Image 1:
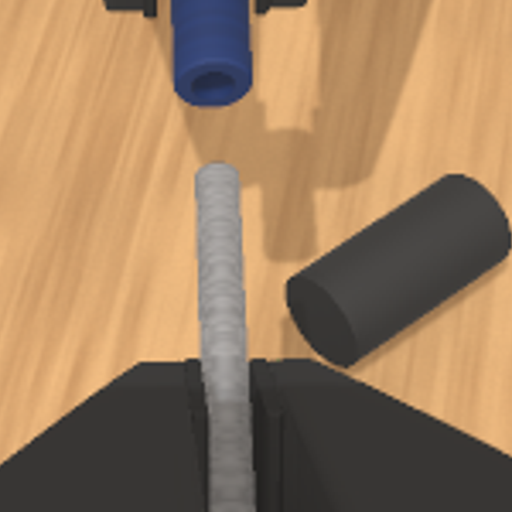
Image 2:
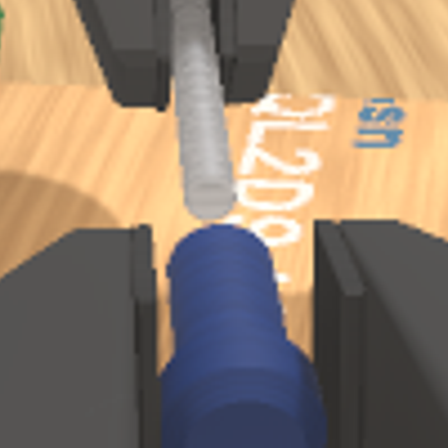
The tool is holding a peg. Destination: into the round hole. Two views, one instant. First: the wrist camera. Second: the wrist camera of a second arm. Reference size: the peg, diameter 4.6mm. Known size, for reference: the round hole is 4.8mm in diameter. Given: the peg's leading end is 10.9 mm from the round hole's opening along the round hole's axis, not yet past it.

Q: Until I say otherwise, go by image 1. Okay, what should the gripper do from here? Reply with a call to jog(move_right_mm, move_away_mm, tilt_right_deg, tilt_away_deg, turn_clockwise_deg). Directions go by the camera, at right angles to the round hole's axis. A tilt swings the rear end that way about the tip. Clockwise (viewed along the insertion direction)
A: jog(0.0, 0.0, 0, 2, 0)
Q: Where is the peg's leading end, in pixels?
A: [216, 172]
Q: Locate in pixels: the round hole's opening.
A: [213, 86]
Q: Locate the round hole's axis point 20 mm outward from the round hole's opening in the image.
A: [220, 249]
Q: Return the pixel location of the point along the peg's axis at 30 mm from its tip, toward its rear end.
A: [227, 441]
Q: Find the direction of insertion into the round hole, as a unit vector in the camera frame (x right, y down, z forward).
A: [0.01, -0.91, 0.42]
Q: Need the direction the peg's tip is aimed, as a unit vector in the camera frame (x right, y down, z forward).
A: [0.02, -0.90, 0.44]
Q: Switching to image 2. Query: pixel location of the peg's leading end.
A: [210, 201]
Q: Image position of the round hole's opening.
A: [219, 267]
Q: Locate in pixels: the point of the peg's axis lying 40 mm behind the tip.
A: [187, 10]
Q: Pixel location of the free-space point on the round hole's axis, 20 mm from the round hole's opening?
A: [203, 153]
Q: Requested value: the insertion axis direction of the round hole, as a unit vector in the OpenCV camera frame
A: [-0.02, 0.52, -0.85]
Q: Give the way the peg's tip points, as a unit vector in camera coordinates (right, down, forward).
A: [-0.02, 0.54, -0.84]
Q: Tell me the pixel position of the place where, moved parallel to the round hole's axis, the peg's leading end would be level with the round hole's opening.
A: [219, 267]
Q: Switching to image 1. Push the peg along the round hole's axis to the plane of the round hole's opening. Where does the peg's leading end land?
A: [213, 86]
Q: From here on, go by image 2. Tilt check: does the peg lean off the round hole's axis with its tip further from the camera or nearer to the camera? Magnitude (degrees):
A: Further, 1°
